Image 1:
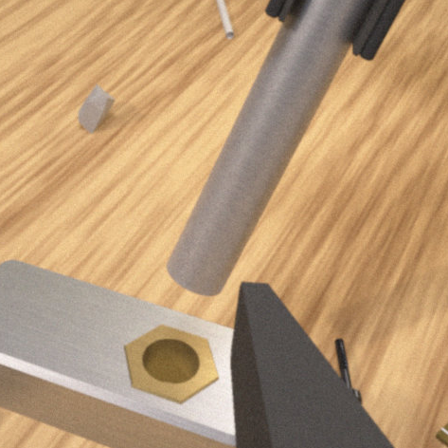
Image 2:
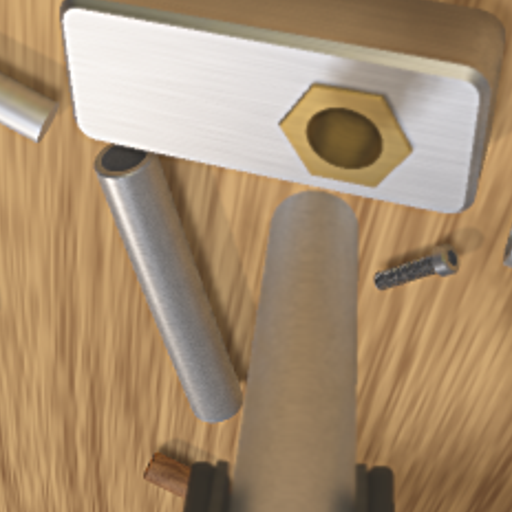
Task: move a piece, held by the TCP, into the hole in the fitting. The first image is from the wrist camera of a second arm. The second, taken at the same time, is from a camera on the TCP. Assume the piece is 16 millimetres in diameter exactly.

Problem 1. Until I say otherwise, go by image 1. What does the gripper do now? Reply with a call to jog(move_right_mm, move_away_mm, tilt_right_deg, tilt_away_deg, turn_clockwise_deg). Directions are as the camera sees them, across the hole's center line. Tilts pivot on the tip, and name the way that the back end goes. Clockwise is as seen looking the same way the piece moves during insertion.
jog(-3.1, -3.5, -16, -13, 0)
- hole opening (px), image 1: (171, 360)
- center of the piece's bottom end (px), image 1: (194, 276)
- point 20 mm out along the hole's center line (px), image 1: (177, 311)
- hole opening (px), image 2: (344, 139)
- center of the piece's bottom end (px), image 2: (314, 228)
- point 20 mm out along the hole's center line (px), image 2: (317, 204)
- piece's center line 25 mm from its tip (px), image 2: (308, 306)
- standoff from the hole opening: 30 mm
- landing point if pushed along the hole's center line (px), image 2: (355, 125)
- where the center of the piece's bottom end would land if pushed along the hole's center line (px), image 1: (183, 352)
